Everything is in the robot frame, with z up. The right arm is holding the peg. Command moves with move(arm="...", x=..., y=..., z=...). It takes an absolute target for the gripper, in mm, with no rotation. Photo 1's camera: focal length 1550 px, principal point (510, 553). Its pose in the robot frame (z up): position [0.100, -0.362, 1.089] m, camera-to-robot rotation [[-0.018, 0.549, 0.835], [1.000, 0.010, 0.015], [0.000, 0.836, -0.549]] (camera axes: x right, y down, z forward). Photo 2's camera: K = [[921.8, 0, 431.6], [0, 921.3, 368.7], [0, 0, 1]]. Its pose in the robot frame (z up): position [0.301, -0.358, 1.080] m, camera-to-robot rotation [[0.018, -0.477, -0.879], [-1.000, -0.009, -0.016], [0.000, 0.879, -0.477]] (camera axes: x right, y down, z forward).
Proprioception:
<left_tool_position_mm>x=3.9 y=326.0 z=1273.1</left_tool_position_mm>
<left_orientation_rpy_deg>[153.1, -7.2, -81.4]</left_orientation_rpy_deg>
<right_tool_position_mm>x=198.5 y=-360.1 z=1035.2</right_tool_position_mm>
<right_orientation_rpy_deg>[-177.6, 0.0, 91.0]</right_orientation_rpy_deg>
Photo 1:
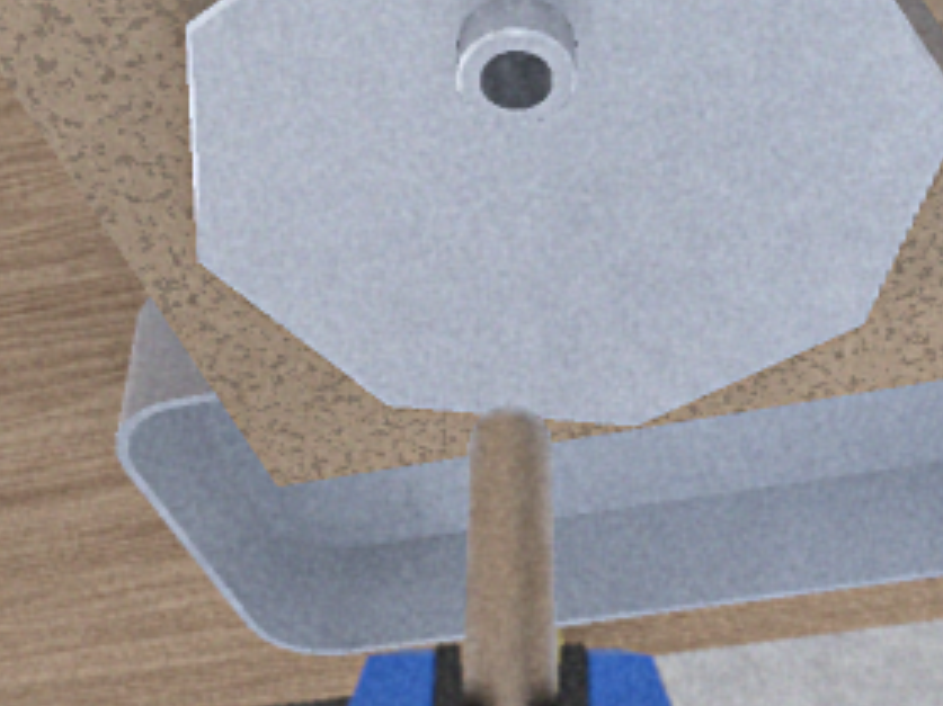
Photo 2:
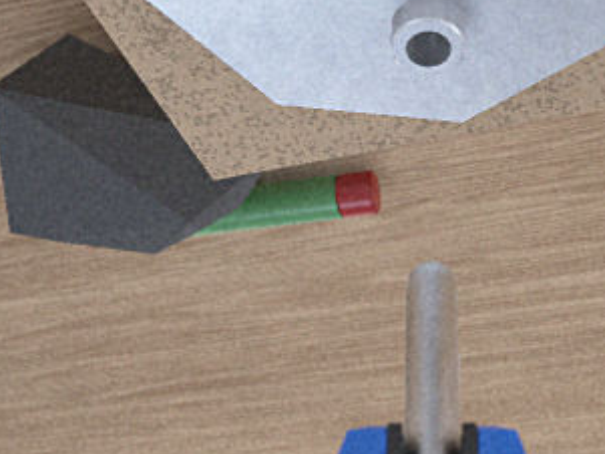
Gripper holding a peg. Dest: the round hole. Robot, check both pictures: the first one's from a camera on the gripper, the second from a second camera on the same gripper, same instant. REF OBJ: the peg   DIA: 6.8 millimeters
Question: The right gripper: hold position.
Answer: move(arm="right", x=198.5, y=-360.1, z=1035.2)
